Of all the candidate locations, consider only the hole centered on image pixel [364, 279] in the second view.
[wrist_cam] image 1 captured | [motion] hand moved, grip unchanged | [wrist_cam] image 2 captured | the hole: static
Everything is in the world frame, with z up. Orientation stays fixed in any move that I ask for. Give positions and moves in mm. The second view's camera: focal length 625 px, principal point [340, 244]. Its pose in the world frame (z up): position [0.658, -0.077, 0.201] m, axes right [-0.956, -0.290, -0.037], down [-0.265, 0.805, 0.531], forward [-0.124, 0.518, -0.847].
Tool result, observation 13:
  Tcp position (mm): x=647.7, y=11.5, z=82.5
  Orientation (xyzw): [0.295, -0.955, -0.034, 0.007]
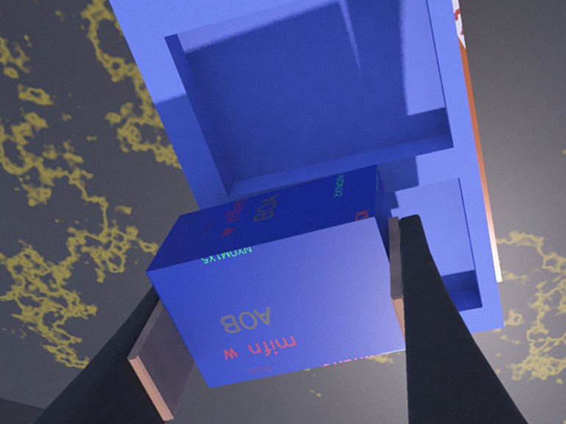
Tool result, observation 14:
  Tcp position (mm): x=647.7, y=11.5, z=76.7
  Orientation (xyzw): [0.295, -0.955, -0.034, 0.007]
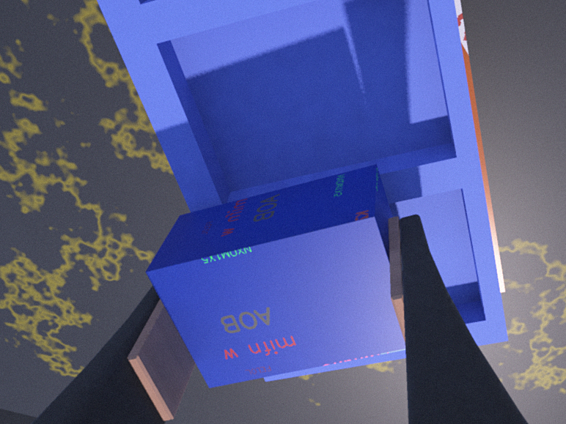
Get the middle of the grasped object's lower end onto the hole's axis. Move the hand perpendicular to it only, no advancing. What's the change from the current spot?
x=-19.4, y=4.5, z=0.0
